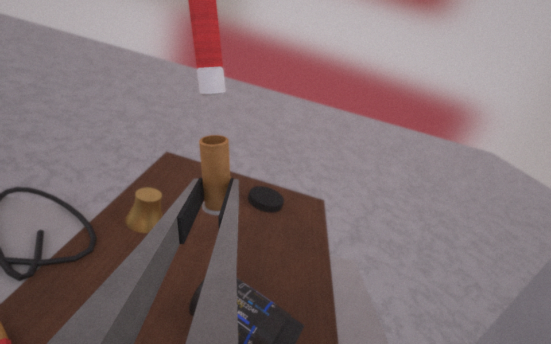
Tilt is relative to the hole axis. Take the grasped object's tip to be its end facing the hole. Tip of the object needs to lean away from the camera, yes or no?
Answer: Yes

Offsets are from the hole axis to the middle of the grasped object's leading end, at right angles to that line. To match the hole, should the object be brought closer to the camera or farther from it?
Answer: Farther

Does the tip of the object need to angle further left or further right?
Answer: Further left

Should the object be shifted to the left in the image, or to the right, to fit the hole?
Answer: It should be shifted to the left.

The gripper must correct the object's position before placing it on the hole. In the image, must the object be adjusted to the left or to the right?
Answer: To the left
